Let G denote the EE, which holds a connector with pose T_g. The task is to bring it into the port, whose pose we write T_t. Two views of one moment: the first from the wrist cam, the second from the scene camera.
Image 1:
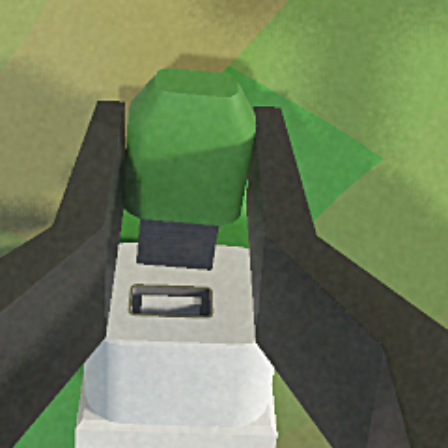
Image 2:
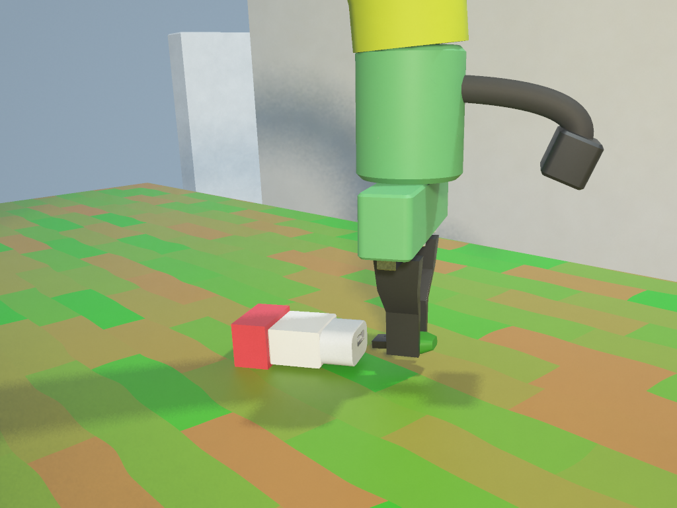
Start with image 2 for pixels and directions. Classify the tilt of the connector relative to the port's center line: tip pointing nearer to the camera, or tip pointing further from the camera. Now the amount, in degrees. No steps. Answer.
Further, 4°
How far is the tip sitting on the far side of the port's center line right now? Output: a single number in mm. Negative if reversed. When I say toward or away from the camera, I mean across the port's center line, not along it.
0.2
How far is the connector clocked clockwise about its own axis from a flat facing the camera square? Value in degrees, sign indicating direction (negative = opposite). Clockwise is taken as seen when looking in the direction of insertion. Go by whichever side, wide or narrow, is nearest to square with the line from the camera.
-21
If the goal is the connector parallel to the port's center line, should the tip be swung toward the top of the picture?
Yes
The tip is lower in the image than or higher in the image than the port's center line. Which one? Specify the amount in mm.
Lower, 1.0 mm
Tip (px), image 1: [174, 256]
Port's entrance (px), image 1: [171, 301]
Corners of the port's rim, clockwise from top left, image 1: [132, 286], [210, 288], [210, 316], [130, 313]
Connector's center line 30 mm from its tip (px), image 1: [193, 109]
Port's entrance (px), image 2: [360, 338]
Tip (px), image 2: [375, 340]
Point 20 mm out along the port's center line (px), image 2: [394, 340]
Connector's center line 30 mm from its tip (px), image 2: [426, 342]
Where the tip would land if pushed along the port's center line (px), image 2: [360, 339]
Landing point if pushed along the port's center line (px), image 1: [172, 295]
